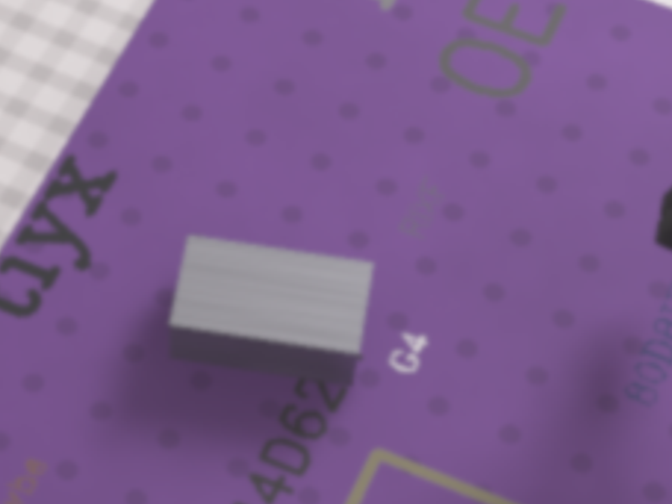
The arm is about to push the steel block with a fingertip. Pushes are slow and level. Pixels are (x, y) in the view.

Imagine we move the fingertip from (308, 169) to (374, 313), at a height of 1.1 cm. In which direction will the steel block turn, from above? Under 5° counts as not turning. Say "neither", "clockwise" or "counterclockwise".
clockwise
